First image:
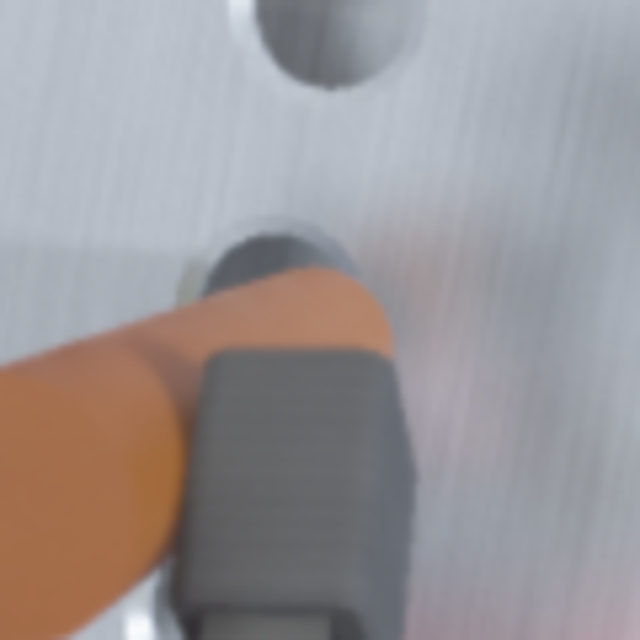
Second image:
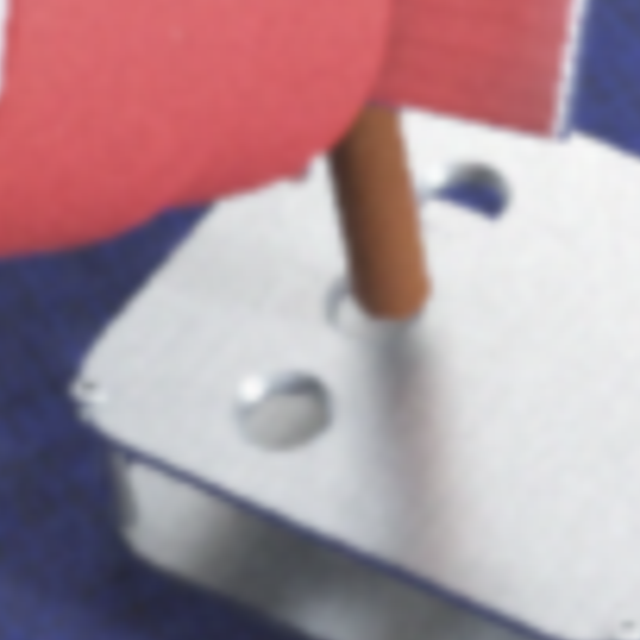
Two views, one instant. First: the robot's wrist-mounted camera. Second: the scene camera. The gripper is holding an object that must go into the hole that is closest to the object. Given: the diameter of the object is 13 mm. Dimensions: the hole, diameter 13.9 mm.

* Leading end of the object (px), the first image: [313, 348]
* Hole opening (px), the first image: [271, 317]
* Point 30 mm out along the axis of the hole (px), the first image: [191, 356]
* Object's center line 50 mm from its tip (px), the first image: [159, 429]
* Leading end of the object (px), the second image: [392, 291]
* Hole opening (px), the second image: [374, 301]
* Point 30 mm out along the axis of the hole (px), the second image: [349, 167]
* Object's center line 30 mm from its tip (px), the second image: [366, 152]
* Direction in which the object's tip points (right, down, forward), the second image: [0.04, 0.54, 0.84]
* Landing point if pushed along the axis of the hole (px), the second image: [396, 317]
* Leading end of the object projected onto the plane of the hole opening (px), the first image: [325, 340]
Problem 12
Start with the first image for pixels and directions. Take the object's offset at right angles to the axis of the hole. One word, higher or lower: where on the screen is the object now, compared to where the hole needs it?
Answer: lower
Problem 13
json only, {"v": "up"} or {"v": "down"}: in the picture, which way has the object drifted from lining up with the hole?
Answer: {"v": "down"}
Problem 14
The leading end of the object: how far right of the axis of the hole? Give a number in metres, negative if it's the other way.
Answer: +0.0046
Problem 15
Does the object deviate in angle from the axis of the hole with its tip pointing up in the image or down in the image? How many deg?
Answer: Down, 1°
